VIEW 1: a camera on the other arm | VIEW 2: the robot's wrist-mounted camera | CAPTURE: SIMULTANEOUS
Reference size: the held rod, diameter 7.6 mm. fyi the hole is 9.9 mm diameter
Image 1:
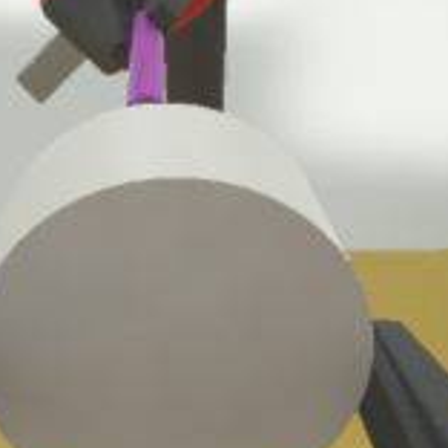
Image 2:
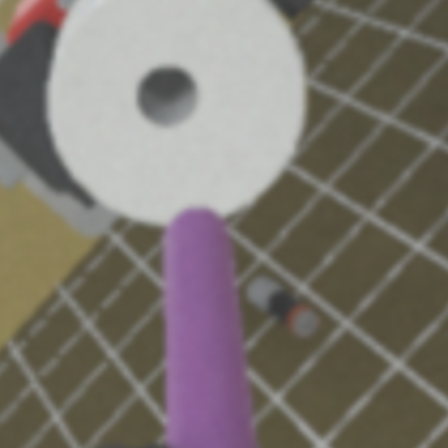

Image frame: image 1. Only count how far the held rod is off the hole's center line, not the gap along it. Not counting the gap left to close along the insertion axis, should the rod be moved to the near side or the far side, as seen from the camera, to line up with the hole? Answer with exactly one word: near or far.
near
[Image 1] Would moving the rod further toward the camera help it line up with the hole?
Yes
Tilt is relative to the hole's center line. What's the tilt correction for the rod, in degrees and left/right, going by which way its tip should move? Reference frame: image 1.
2° right
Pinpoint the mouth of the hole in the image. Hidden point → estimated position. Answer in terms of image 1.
(162, 243)
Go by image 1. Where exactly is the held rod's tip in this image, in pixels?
(146, 115)
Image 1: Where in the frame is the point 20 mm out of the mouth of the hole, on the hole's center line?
(154, 181)
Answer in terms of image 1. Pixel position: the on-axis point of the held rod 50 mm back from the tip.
(147, 48)
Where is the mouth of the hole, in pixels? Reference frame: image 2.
(167, 96)
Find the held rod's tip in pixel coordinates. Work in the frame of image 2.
(197, 237)
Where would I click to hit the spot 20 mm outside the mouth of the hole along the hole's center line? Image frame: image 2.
(172, 129)
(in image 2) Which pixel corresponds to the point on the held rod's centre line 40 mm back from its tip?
(208, 399)
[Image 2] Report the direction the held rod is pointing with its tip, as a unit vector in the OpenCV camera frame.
[0.04, -0.45, 0.89]
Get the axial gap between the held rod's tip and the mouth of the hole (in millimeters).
59.0 mm
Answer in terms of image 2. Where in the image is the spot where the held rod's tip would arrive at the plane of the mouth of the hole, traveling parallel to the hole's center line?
(177, 112)
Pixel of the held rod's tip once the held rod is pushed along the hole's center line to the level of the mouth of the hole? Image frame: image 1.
(164, 263)
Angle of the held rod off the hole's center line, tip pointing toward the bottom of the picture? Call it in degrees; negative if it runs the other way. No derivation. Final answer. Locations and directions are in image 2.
-2
